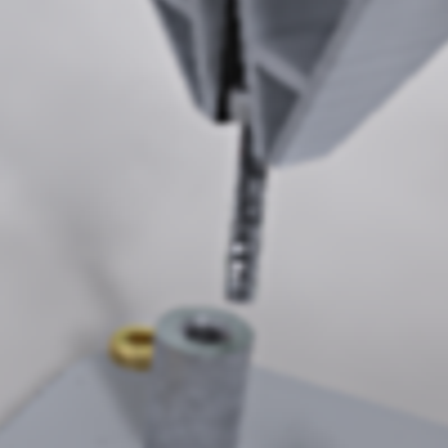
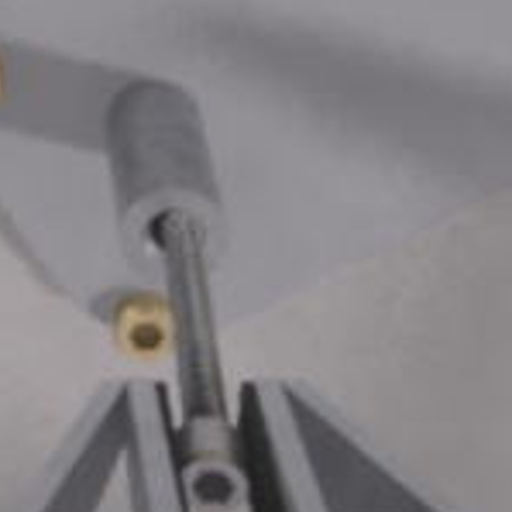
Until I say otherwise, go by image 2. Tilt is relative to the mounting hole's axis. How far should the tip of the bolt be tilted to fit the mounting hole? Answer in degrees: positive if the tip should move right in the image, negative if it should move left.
-3°

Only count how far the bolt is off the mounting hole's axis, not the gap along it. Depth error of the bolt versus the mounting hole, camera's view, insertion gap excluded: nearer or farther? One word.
nearer

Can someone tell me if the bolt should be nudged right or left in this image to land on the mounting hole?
It should be nudged left.

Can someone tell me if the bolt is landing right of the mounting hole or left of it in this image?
It's landing right of it.
